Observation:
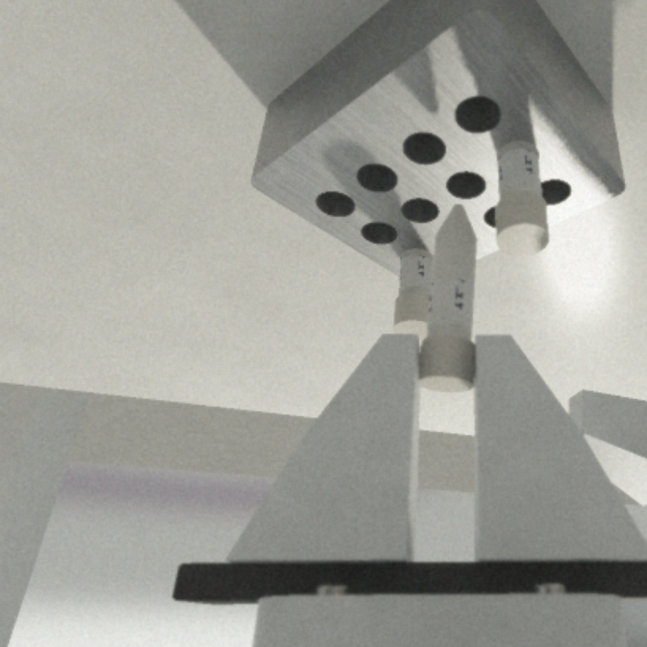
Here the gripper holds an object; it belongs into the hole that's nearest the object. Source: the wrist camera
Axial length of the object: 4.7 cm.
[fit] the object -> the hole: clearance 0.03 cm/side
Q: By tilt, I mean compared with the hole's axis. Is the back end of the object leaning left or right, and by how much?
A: Left, 3°
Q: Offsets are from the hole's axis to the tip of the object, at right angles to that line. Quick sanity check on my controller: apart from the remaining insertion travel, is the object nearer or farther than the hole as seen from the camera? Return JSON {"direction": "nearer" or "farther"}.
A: {"direction": "nearer"}
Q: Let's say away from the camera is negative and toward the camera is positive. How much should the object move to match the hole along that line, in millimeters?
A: -5.4 mm
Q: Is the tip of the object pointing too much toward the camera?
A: Yes
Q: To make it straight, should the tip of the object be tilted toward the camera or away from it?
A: The tip should be tilted 6° away from the camera.
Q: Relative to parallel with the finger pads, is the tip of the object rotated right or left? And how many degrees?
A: 3° right
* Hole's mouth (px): (466, 185)
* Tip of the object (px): (458, 206)
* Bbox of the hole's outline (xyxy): [446, 171, 486, 199]
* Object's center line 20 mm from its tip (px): (453, 277)
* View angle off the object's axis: 56°
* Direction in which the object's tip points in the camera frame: [0.05, -0.93, 0.36]
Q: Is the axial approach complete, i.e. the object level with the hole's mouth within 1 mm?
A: No
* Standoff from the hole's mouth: 11.8 mm
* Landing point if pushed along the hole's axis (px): (458, 171)
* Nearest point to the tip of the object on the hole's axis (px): (466, 220)
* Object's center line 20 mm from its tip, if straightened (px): (458, 273)
